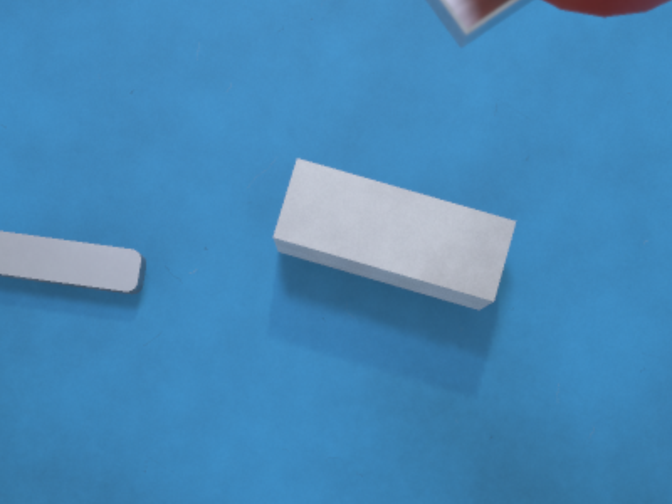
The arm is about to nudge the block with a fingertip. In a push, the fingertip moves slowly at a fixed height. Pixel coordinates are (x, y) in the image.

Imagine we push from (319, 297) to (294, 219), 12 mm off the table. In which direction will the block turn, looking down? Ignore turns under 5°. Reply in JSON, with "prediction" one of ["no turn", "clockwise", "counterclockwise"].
{"prediction": "clockwise"}
